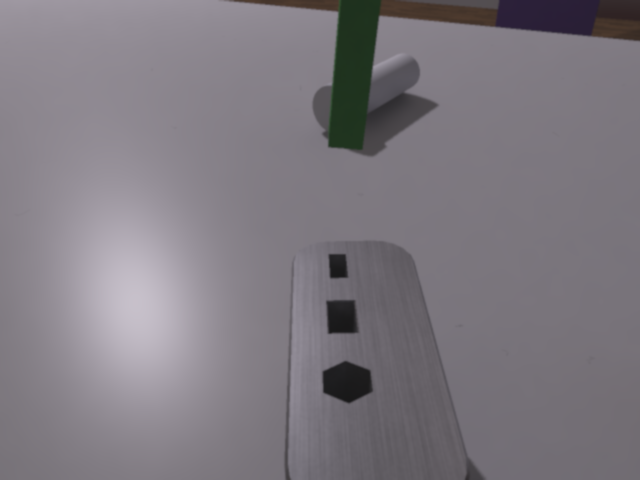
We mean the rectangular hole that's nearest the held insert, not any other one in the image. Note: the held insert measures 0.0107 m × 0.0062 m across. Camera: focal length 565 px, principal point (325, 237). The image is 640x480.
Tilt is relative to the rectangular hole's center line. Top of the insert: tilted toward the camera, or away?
Toward
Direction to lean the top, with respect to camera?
Away from the camera.
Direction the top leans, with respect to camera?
Toward the camera.
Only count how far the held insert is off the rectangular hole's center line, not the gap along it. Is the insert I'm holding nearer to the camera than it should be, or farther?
It's nearer than it should be.
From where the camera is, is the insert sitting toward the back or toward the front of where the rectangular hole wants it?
front
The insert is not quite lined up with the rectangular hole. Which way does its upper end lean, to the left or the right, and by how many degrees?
To the right, 4.6°
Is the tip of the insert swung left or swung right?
It's swung left.
